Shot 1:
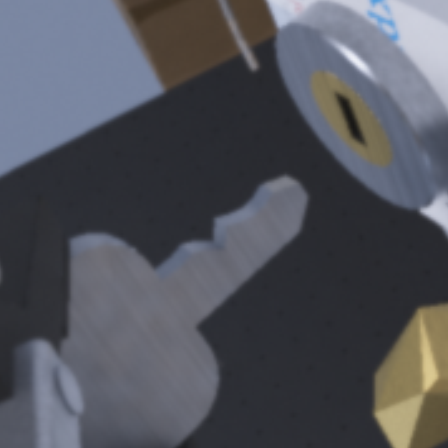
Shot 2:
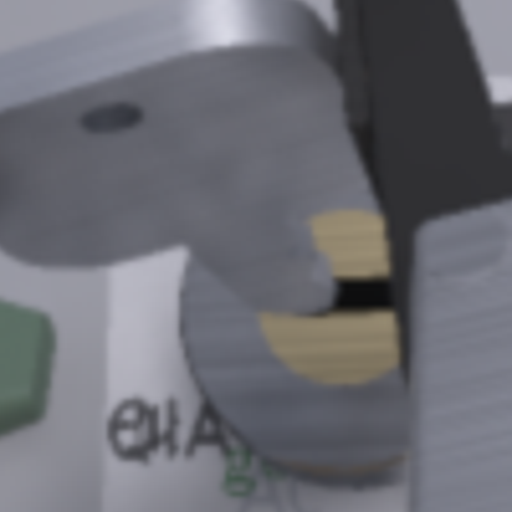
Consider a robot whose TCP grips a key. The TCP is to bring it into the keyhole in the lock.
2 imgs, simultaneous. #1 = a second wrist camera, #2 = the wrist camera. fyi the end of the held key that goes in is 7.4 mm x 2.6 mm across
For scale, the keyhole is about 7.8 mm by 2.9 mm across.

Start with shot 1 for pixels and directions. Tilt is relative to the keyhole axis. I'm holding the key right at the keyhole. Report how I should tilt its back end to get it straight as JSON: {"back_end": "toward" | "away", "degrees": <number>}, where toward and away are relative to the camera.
{"back_end": "toward", "degrees": 3.3}
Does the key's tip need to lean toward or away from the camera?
It needs to lean away from the camera.
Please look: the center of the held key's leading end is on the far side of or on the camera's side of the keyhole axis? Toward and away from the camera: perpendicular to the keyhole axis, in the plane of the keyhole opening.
camera's side
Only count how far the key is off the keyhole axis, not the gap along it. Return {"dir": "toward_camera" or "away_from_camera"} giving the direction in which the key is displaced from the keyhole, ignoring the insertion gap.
{"dir": "toward_camera"}
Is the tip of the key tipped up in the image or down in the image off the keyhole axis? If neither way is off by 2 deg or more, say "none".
up
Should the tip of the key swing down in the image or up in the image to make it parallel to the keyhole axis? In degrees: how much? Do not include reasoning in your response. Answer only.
down, 3.4 deg
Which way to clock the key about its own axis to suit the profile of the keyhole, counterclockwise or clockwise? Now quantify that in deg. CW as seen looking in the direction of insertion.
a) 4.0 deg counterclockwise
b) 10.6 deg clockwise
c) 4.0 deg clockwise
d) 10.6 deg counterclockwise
b
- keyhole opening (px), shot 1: (350, 118)
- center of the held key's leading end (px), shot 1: (297, 186)
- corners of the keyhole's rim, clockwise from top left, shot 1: (333, 89), (349, 98), (368, 148), (352, 138)
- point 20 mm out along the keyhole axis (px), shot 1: (218, 224)
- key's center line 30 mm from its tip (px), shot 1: (96, 368)
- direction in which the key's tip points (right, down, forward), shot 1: [0.75, -0.63, 0.19]
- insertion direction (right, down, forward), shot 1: [0.79, -0.57, 0.24]
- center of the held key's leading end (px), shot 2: (312, 294)
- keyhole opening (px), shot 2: (343, 296)
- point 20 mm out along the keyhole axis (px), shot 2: (281, 207)
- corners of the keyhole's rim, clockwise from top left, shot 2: (293, 280), (393, 274), (394, 312), (294, 318)
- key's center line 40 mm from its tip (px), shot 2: (109, 93)
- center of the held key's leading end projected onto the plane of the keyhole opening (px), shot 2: (345, 338)
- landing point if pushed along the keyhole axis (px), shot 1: (368, 129)
